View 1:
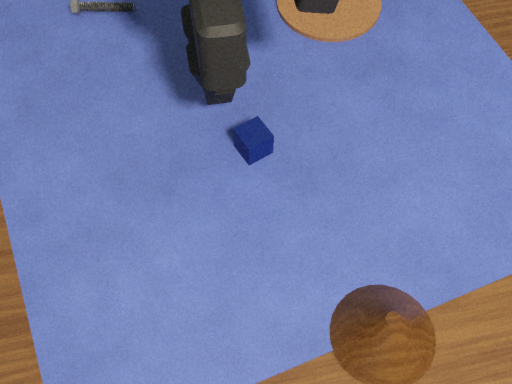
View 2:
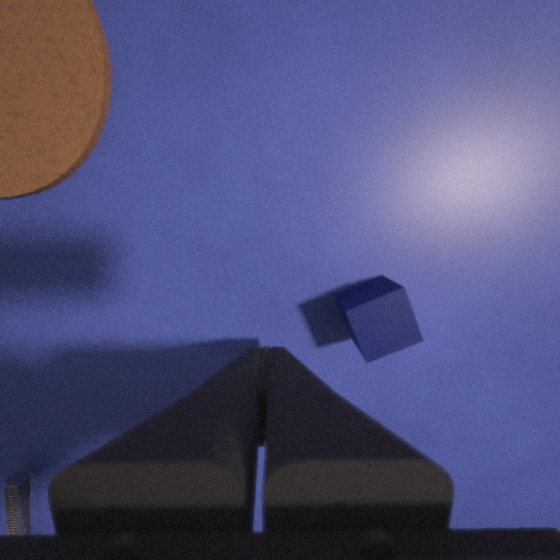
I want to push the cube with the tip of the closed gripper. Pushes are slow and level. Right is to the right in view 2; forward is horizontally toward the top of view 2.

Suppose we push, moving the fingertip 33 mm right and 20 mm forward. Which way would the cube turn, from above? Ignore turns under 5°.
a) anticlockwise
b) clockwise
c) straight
b
